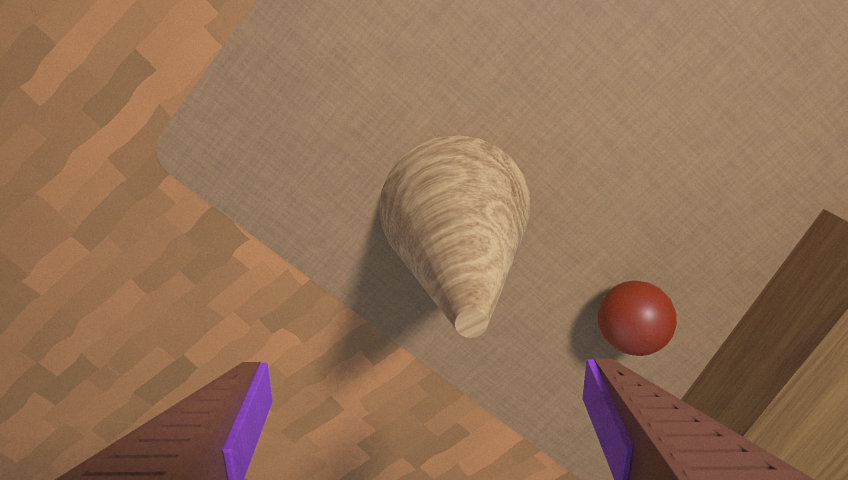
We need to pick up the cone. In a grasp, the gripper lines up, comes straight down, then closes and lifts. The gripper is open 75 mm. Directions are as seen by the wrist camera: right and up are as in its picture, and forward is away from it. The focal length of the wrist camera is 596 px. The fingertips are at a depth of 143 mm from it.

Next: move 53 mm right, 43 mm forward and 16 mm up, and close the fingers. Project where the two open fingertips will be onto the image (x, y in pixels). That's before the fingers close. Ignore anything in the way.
(475, 296) and (716, 294)

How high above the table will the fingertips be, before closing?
77 mm

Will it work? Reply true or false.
false
